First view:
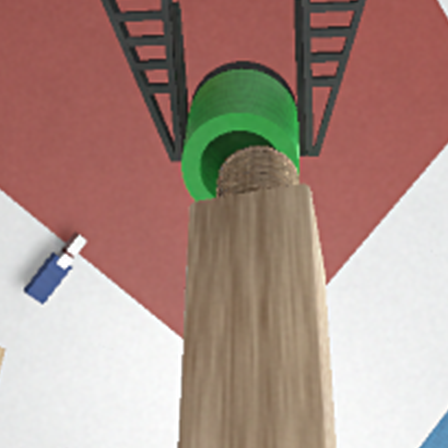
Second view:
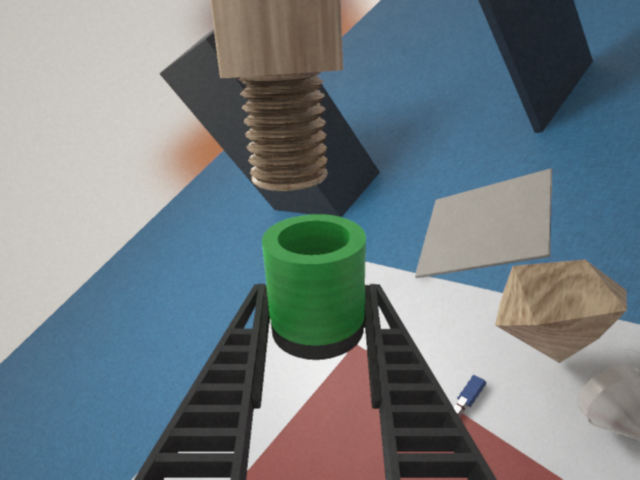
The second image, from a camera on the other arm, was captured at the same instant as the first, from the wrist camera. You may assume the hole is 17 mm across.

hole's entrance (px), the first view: (240, 169)
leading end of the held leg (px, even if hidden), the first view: (258, 182)
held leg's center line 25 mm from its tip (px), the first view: (259, 256)
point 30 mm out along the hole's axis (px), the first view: (236, 245)
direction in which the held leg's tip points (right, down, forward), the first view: [-0.01, -0.69, 0.73]
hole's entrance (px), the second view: (313, 236)
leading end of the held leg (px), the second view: (289, 178)
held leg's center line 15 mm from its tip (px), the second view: (283, 103)
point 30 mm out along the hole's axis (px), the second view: (308, 105)
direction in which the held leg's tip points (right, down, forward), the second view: [0.05, 0.89, 0.45]
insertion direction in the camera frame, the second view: [0.03, 0.88, 0.48]
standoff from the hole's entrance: 16.7 mm
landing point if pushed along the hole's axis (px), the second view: (294, 248)
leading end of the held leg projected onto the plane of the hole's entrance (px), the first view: (259, 143)

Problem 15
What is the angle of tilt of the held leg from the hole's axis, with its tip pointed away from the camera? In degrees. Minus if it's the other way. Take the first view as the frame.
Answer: -2

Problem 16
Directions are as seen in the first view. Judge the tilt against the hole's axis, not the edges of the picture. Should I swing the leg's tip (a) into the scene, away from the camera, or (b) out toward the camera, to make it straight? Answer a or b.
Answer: a

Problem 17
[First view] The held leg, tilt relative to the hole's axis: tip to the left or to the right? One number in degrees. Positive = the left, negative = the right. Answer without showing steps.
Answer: +1

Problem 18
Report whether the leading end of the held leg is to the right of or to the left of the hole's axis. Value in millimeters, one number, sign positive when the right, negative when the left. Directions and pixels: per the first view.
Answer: +3.6

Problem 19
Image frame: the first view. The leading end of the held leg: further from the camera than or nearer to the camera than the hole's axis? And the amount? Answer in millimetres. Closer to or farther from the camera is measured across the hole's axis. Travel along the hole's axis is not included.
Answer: 5.9 mm nearer

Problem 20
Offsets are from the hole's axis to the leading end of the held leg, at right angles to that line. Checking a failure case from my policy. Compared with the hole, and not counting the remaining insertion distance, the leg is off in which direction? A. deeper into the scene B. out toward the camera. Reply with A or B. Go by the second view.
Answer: B

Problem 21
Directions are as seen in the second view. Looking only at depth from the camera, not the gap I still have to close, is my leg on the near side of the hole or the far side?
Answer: It's on the near side.
